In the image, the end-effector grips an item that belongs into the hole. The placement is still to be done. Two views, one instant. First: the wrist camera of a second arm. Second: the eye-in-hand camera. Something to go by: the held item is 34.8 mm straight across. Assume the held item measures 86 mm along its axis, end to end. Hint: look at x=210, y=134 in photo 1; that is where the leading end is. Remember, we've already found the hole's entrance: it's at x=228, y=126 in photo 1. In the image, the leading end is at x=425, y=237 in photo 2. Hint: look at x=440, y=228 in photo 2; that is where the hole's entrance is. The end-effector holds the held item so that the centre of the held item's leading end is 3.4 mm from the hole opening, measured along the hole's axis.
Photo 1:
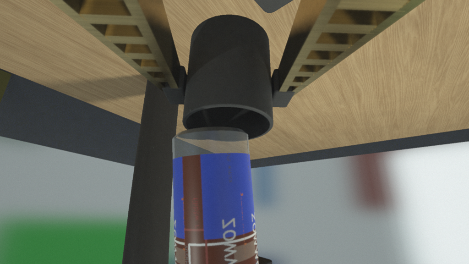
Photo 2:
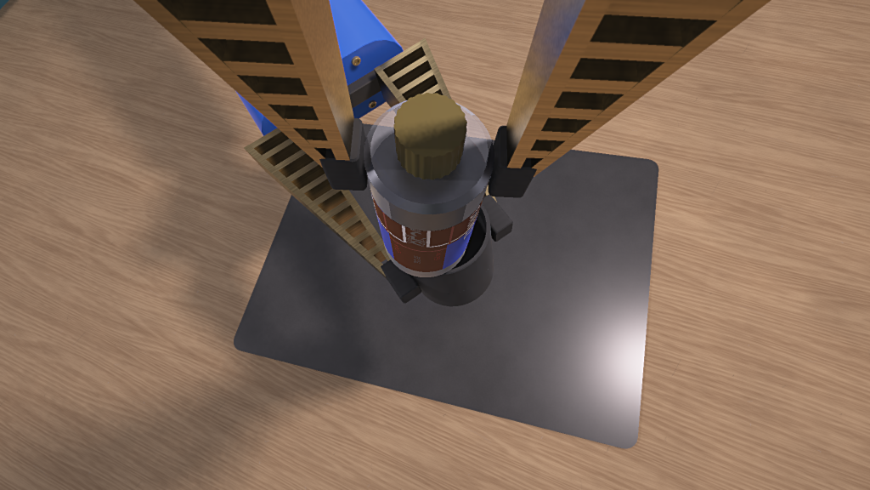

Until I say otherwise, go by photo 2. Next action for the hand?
Tilt the item's rear end 8° left and 9° farther from the camera, pivoting on its leading end. Shift the item 7.4 mm right and 3.5 mm farther from the camera. Then guide it straight in.
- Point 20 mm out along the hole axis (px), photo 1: x=226, y=168
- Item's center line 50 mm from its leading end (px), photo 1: x=216, y=248
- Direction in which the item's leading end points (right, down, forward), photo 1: [-0.07, -0.98, 0.19]
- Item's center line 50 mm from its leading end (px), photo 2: x=427, y=187
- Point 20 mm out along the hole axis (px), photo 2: x=433, y=206
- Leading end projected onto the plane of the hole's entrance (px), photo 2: x=427, y=241
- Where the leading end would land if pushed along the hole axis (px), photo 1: x=210, y=127
